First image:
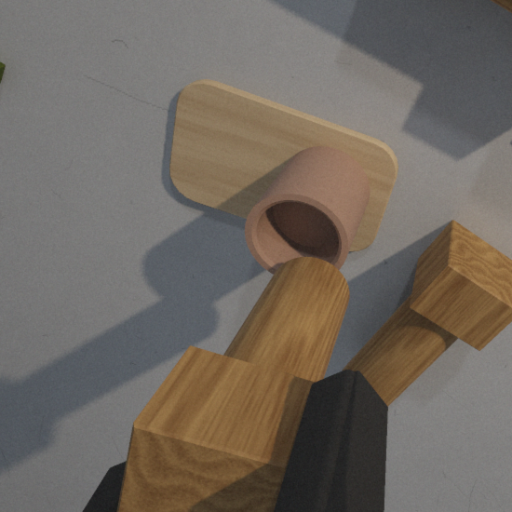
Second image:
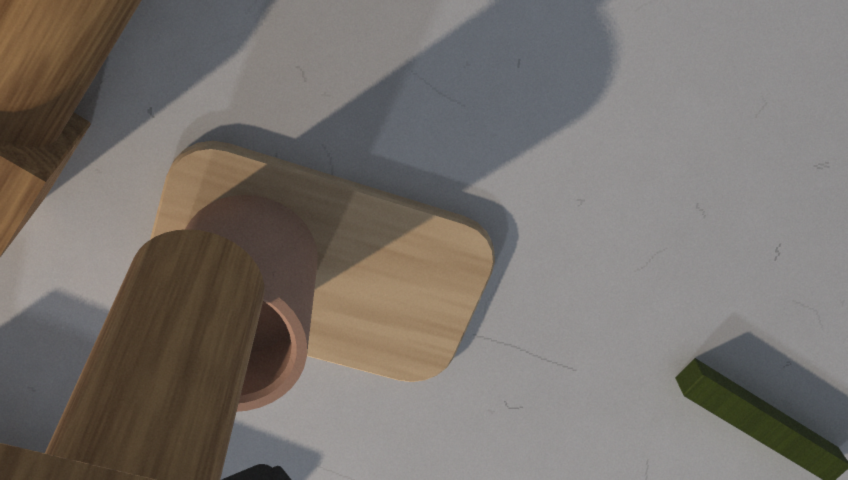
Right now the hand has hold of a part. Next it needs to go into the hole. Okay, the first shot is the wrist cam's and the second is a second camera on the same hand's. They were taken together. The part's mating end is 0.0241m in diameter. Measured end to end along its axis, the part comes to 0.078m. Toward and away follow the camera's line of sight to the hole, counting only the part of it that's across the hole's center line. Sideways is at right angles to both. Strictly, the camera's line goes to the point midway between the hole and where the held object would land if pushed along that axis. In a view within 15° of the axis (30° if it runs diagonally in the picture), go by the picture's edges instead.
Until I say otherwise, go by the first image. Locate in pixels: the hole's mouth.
[296, 240]
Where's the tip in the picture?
[310, 292]
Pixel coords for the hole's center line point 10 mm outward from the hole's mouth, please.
[286, 258]
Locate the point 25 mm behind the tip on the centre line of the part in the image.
[288, 338]
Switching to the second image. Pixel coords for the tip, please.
[197, 284]
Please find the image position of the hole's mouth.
[226, 347]
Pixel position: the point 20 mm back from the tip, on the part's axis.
[171, 359]
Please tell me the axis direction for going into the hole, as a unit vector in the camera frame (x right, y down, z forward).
[-0.05, -0.46, 0.88]
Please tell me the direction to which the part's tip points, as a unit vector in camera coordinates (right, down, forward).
[0.00, -0.57, 0.82]
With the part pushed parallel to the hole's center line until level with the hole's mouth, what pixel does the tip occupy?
[200, 274]
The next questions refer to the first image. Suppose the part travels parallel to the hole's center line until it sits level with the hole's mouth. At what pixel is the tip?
[313, 285]
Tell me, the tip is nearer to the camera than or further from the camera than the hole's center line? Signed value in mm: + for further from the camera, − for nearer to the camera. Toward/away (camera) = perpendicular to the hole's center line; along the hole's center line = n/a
13
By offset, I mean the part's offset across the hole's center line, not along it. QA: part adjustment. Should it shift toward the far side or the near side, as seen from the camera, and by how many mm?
Near side, 13 mm
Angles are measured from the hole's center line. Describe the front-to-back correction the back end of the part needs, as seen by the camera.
Leaning away from the camera
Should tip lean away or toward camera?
toward
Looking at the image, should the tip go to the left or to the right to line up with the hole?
Left
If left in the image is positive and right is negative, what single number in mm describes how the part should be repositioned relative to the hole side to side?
+10 mm
